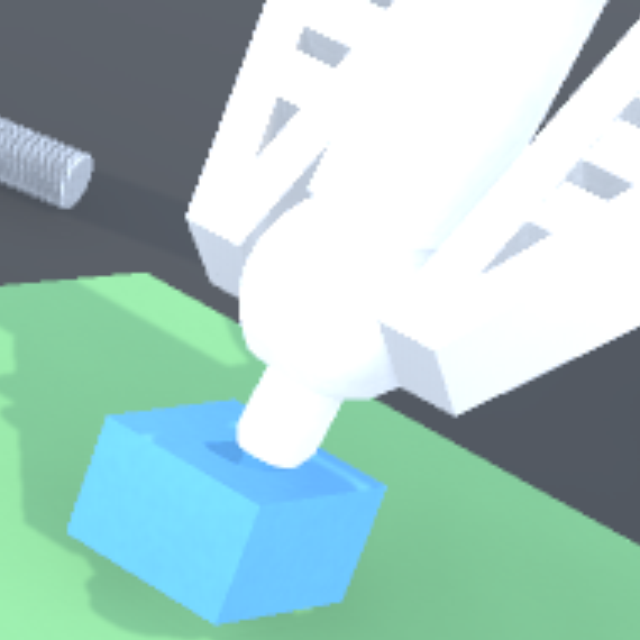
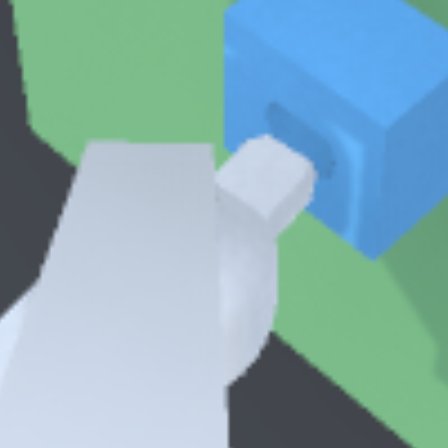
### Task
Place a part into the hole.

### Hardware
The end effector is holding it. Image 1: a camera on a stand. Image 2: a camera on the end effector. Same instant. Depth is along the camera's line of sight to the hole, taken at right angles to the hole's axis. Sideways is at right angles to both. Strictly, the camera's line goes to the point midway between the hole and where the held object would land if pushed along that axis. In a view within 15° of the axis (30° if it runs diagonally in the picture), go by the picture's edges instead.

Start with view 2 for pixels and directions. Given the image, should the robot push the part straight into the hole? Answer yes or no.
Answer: No. Tilt the part's back end 7.2° toward the top of the picture, pivoting on its tip. Move the part 1 mm toward the top of the picture and 1 mm to the near side. Then slide it straight in.
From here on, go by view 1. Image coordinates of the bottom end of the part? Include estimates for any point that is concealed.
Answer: (266, 452)
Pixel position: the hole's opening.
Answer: (247, 451)
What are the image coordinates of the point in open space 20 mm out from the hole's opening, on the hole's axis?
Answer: (361, 143)
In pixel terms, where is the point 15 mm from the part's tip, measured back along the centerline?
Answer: (383, 232)
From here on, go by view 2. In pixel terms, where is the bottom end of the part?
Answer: (289, 158)
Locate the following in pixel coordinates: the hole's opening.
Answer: (299, 138)
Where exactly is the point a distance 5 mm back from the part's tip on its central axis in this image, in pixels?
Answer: (236, 215)
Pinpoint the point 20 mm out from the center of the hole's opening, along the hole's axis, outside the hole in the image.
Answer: (40, 349)
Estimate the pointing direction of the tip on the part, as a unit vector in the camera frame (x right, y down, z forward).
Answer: [0.62, -0.62, 0.49]
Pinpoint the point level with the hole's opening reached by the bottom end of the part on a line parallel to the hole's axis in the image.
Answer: (296, 152)
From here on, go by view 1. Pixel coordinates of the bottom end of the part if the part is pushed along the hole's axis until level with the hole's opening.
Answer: (263, 461)
